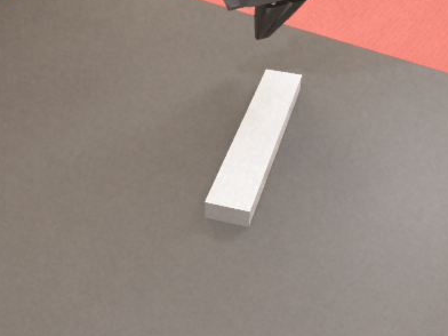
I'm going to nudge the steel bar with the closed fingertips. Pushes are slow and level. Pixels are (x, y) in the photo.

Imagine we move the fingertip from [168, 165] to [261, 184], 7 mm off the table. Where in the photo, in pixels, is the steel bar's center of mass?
[258, 138]

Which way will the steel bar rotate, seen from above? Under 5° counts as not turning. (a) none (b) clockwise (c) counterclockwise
c
